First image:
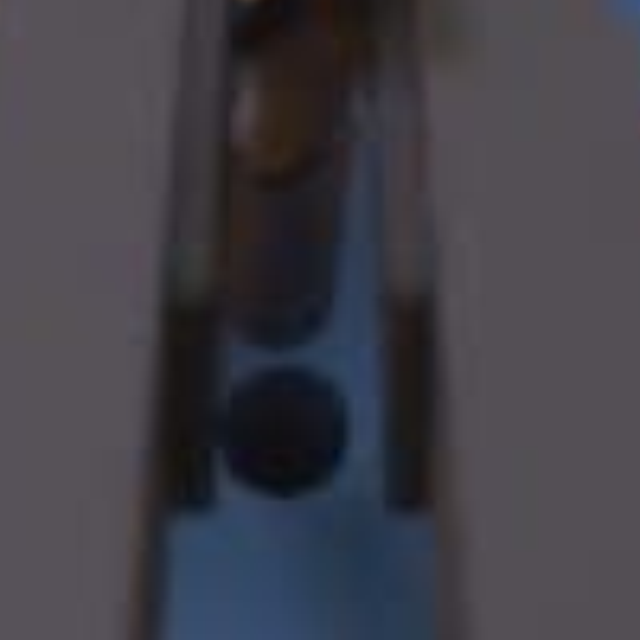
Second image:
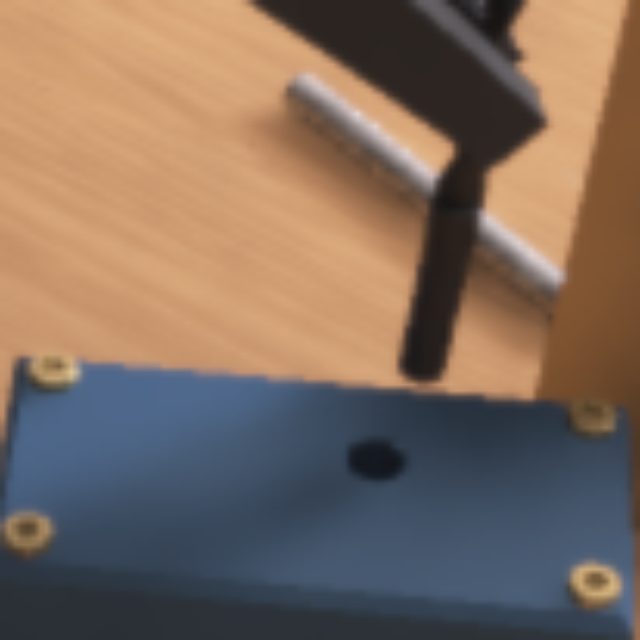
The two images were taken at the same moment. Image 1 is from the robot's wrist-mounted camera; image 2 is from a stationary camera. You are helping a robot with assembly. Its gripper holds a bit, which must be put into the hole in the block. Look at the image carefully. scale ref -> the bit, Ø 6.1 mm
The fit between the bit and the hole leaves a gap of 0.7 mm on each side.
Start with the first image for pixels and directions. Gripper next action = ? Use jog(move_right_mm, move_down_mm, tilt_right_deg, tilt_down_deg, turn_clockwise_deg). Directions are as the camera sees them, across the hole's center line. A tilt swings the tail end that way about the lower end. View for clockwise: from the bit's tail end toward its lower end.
jog(0.3, 3.9, -1, 1, 0)
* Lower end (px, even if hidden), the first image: (276, 298)
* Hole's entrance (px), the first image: (283, 431)
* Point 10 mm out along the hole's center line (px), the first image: (283, 392)
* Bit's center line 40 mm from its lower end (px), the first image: (294, 31)
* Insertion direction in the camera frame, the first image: [0.00, 0.36, 0.93]
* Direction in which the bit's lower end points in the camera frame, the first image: [-0.03, 0.37, 0.93]
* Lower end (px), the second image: (420, 370)
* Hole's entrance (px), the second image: (376, 458)
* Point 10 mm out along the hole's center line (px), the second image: (386, 403)
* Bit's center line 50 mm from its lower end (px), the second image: (492, 47)
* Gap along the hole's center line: 14.9 mm
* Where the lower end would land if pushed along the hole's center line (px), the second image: (404, 454)
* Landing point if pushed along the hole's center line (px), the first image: (278, 365)
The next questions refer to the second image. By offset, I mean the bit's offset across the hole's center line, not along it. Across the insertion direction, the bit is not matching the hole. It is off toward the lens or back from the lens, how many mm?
Back from the lens, 1.6 mm.
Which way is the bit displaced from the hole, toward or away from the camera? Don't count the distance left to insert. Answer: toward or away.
away
